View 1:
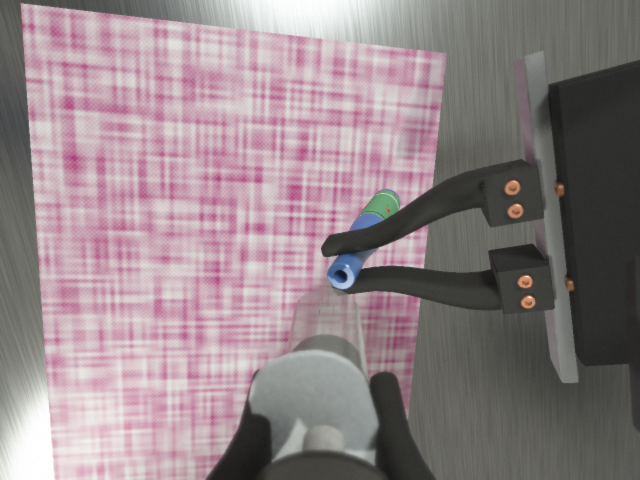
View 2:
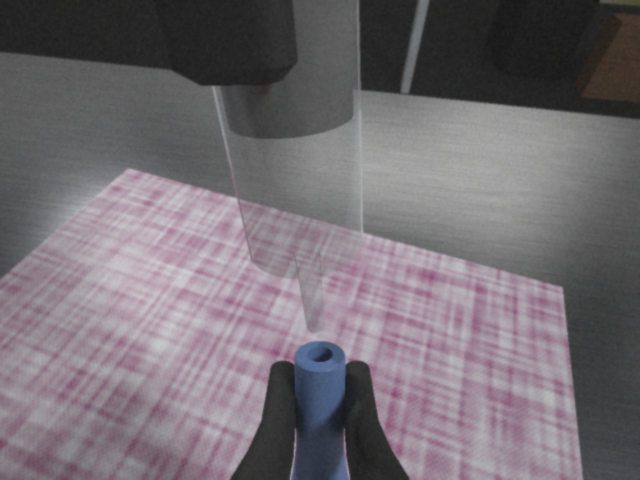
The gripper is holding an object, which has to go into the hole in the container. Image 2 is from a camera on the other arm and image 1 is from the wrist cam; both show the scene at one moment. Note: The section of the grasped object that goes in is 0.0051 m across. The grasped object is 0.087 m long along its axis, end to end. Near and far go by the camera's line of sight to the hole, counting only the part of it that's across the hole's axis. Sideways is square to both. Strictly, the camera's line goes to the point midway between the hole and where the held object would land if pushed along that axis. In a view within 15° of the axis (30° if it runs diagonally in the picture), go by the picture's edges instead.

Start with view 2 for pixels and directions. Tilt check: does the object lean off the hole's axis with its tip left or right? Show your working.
Tip at [315, 326]
50 mm back along its center line: [289, 99]
If it were straight, that would be at [314, 90]
The difference has a component of 22.9 px left
At about 5.87 px/mm, that's 22.9 / 5.87 = 3.9 mm
Its rear end leans asin(3.9 / 50) = 4° that way, so its tip points right
Final answer: Right

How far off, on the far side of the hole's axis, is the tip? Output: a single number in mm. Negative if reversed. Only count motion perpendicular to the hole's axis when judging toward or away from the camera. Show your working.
View 2: tip at [315, 326], hole at [319, 354]
View 1: tip at [327, 284], hole at [340, 276]
Let g be the gap along the axis, d the offset away from view 2's camera, and s the offset to the right in view 2
s ≈ -0.9 mm
In view 2 it looks 6.1 mm out along the axis: 0.82 g + 0.57 d = 6.1
In view 1 it looks -2.7 mm across the axis (right is positive): -0.73 d - 0.69 s = -2.7
Solving: g = 4.3 mm, d = 4.5 mm
Final answer: 4.5

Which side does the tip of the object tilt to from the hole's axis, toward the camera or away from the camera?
Away
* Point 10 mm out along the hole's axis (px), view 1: [333, 288]
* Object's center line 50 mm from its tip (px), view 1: [325, 372]
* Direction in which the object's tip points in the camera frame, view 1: [0.03, -0.35, 0.94]
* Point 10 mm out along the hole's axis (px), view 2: [319, 313]
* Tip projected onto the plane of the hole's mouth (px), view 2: [315, 342]
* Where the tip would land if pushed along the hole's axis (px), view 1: [330, 280]

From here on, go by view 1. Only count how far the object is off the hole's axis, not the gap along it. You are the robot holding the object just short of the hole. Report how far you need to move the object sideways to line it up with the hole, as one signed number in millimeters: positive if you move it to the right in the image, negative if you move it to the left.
+2.6 mm

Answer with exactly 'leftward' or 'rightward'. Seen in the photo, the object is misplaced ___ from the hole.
leftward
